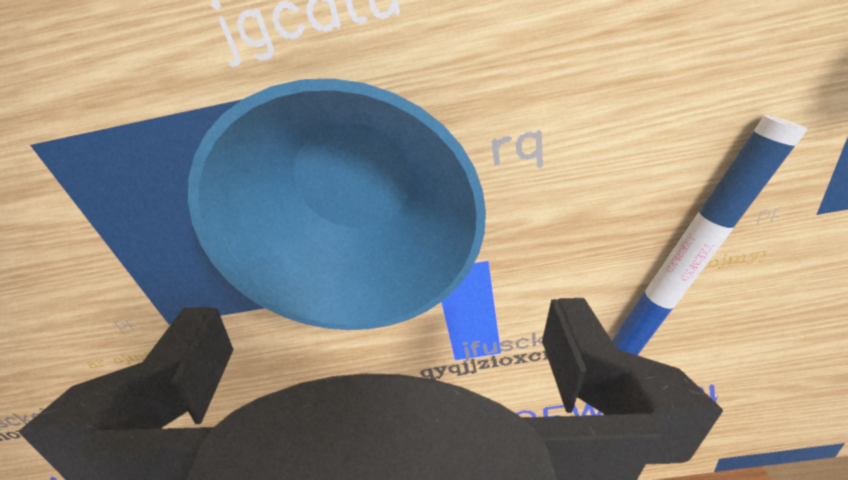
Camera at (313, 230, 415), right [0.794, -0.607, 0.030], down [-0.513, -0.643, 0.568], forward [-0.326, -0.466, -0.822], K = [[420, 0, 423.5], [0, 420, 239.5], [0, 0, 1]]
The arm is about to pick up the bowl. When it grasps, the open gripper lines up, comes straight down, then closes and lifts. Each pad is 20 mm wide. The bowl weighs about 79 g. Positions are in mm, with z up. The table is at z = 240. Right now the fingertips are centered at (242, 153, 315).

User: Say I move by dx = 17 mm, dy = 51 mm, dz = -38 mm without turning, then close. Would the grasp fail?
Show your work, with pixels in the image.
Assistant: Open fingertips: (174, 141) and (490, 135)
Their height above the table: 37 mm
Way in: clear.
The fingers overlap it by 7 mm from their tips.
Width at the pads: 95 mm
Once gripped, the pads press on it about 10° from head-on.
Weight: about 79 g
Center of mass: (349, 196), 33 mm horizontally from the middle of where it's gripped
The pads can hold that.
Answer: No
